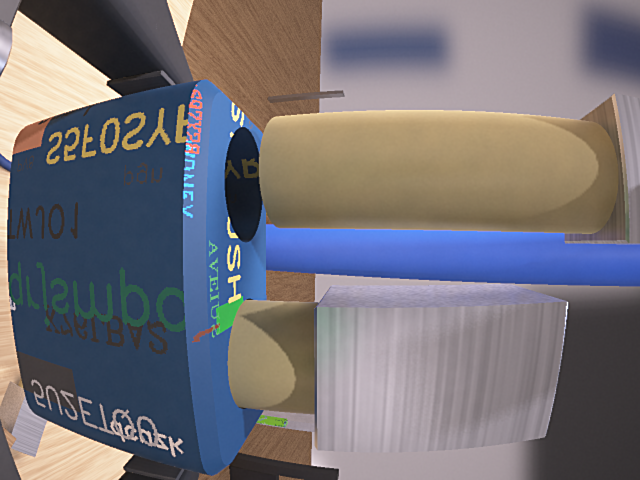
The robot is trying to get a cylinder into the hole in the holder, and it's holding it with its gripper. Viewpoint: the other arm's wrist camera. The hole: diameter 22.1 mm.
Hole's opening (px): [246, 184]
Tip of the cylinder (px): [280, 172]
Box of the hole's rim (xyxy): [224, 127, 262, 242]
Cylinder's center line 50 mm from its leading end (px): [543, 174]
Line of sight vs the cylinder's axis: 71 degrees
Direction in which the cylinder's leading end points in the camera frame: [-0.97, -0.02, 0.23]
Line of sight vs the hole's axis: 71 degrees
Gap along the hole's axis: 6.4 mm
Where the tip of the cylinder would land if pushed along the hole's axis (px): [249, 173]

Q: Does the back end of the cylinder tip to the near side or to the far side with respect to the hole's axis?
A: Near side
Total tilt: 6 degrees
